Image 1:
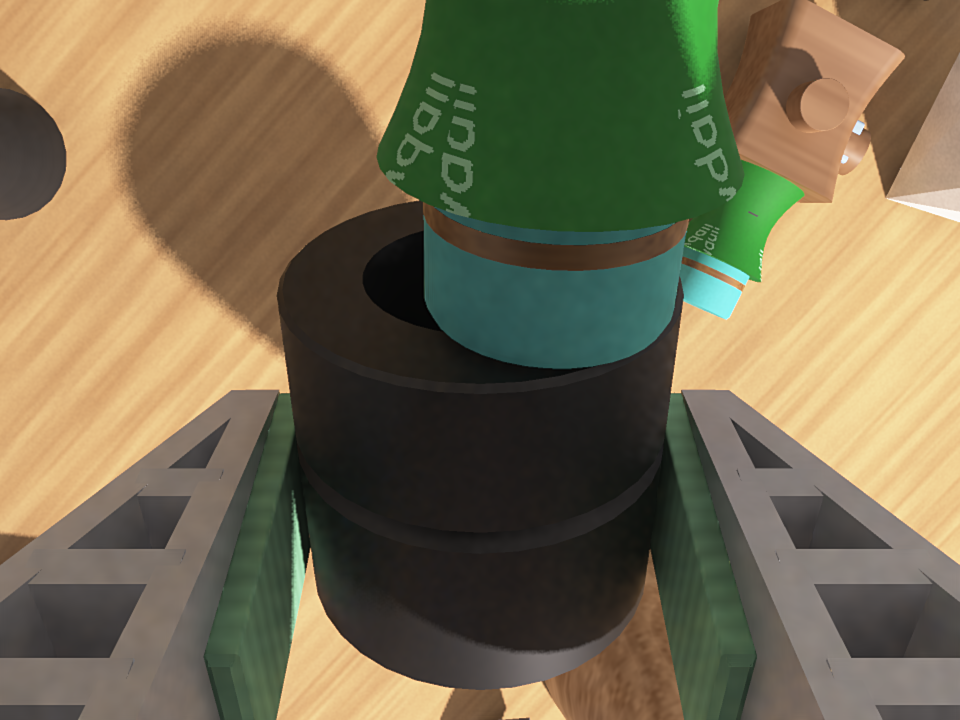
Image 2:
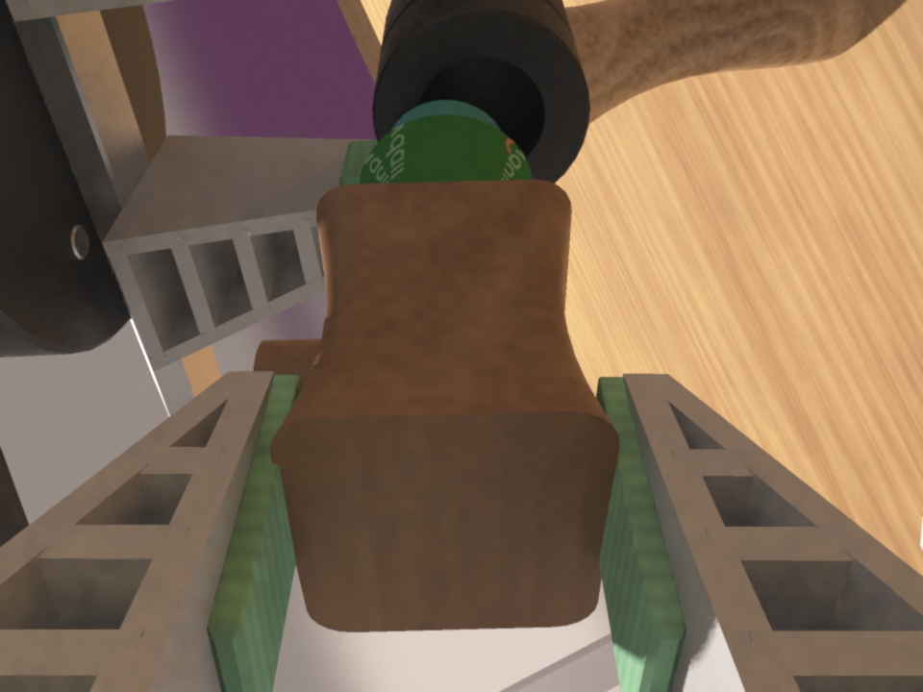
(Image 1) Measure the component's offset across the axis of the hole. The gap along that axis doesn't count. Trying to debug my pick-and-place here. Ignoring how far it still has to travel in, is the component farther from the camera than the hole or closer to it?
Closer
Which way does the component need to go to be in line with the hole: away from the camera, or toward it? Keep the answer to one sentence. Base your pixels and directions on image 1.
It needs to go away from the camera.
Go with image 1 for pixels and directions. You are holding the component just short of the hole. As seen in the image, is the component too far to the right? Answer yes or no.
Yes
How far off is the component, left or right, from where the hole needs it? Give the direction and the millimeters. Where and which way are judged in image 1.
4.4 mm right
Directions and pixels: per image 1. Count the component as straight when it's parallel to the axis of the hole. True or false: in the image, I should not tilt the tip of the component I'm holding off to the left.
True
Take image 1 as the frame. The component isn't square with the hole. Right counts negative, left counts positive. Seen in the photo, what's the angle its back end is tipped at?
-2°
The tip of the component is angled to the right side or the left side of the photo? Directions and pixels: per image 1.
It is angled to the left side.
